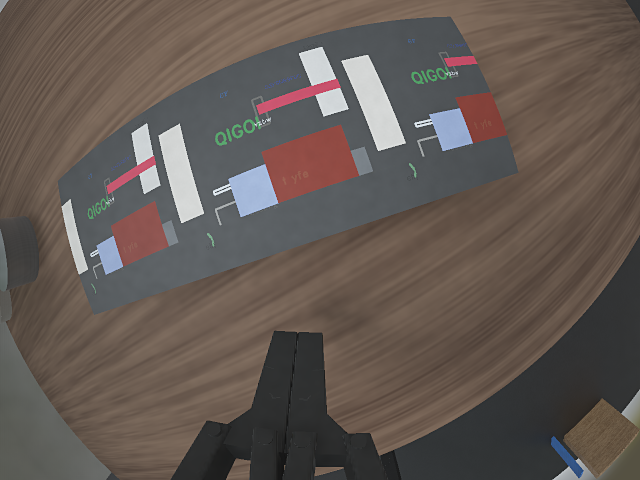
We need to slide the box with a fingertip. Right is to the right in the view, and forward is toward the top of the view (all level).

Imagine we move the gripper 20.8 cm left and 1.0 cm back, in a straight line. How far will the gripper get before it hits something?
All the way
